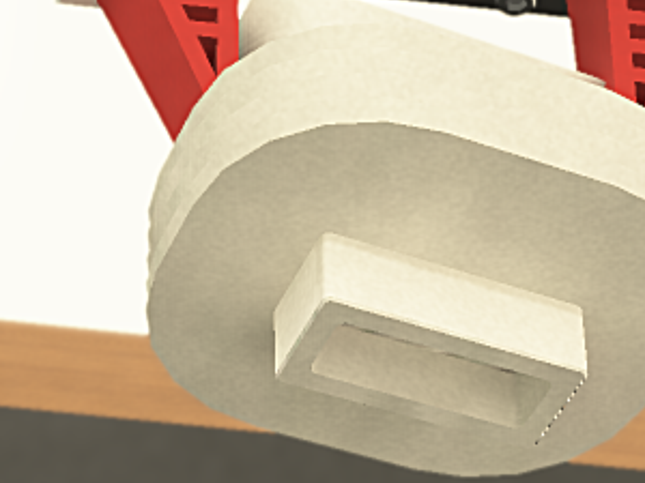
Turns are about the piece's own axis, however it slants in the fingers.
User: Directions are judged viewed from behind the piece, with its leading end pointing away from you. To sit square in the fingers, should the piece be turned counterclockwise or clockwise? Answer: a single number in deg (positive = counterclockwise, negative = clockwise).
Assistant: -15.2
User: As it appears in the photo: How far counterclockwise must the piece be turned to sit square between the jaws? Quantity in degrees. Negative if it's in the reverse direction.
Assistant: 15.2
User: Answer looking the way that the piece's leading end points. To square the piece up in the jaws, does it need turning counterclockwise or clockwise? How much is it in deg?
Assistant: clockwise, 15.2 degrees
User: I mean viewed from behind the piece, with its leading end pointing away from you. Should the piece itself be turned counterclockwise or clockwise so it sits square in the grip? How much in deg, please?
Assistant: clockwise, 15.2 degrees
